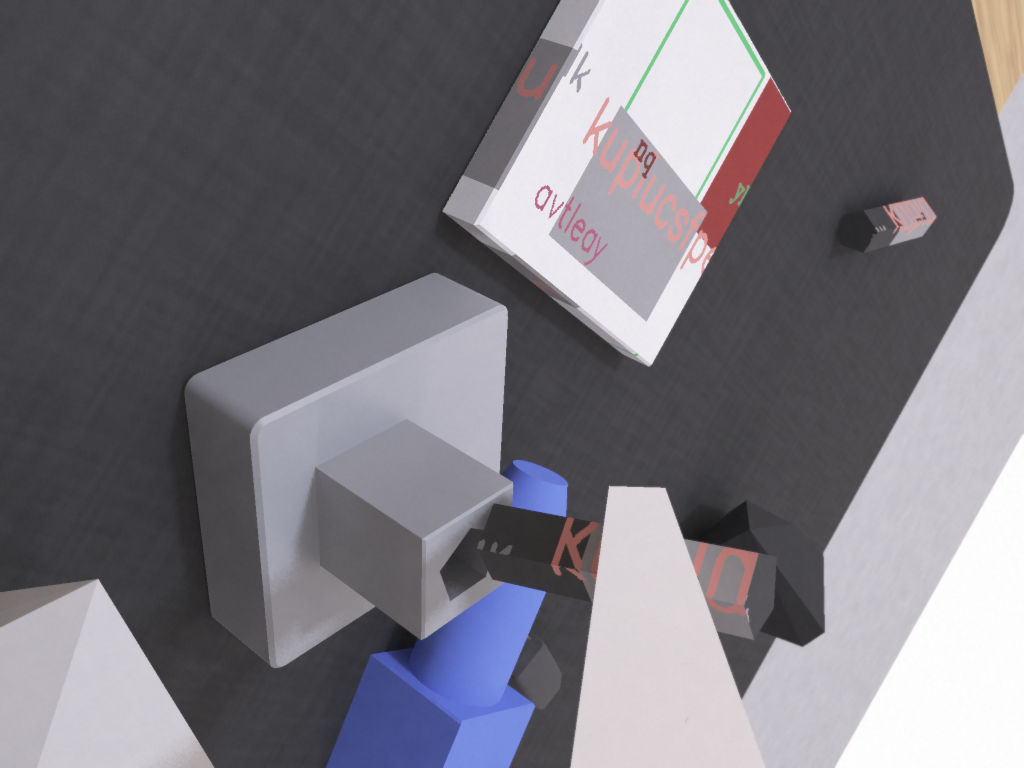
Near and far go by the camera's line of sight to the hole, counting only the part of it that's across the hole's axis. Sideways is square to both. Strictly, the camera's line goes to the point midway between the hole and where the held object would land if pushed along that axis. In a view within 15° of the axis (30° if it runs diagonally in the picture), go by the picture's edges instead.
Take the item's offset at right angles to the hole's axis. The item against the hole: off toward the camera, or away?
away
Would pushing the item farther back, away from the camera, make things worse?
Yes
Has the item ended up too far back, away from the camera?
Yes
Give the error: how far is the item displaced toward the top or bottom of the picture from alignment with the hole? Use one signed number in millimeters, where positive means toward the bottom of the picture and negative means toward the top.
-5.3 mm
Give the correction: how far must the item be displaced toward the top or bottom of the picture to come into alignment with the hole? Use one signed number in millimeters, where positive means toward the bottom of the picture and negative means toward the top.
+5.3 mm
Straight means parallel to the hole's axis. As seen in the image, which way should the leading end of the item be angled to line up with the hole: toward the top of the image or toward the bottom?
top
